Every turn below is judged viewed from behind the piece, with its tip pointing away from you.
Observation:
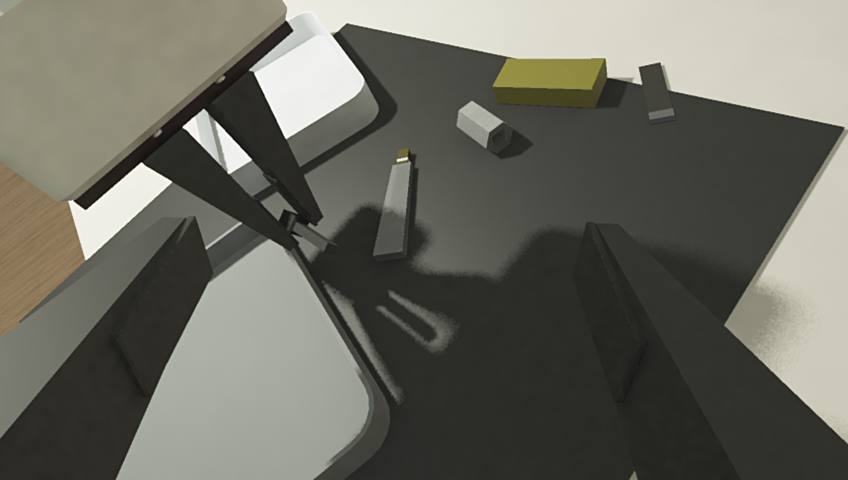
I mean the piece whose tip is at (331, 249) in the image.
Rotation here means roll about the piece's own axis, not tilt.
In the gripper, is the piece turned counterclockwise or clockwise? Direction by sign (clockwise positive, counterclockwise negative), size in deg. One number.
24
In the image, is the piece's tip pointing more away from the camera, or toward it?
Toward
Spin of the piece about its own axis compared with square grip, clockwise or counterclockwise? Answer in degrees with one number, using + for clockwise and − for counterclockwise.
24
